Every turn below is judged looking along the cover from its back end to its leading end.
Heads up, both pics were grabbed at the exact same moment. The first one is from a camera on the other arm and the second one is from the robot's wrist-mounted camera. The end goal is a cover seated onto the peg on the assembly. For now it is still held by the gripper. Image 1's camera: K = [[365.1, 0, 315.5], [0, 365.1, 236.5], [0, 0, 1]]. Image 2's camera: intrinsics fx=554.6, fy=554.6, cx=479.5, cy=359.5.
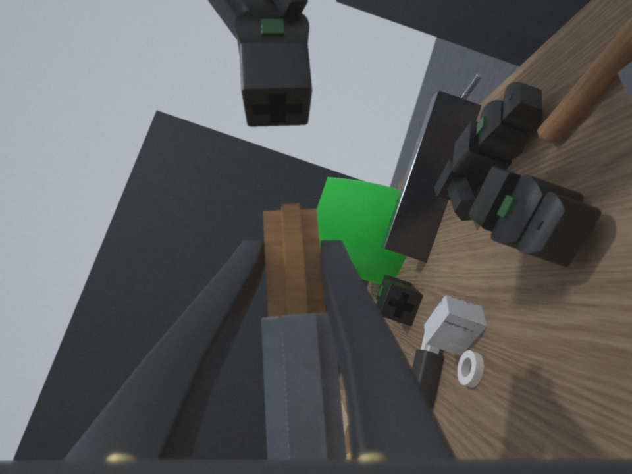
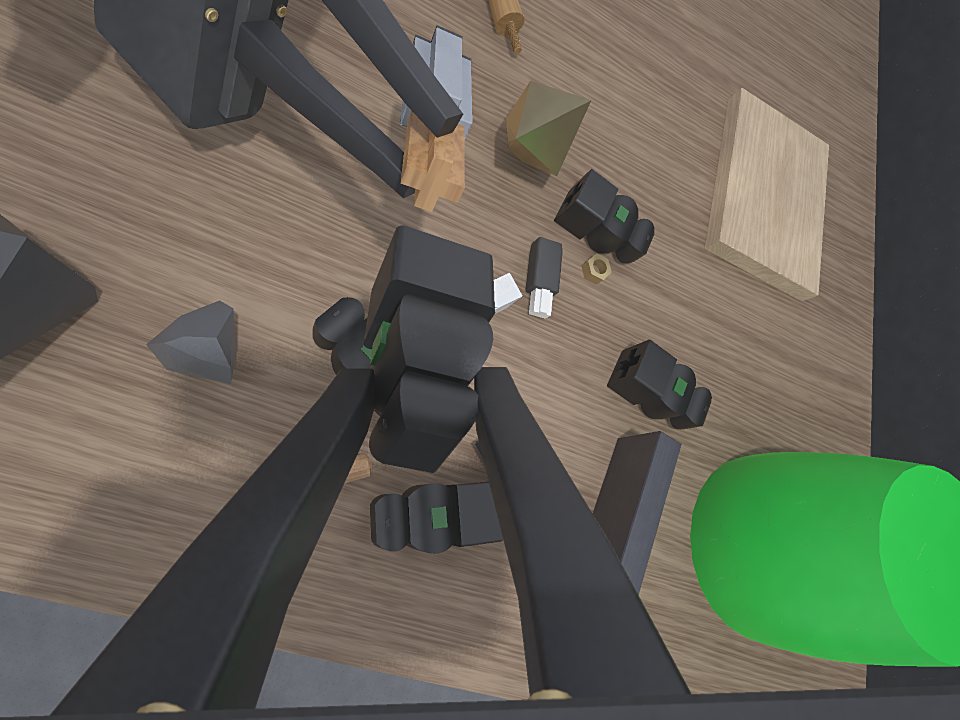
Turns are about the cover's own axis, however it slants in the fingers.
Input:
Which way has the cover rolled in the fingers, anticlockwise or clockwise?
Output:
clockwise
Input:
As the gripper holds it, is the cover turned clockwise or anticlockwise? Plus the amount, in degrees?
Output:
23° clockwise
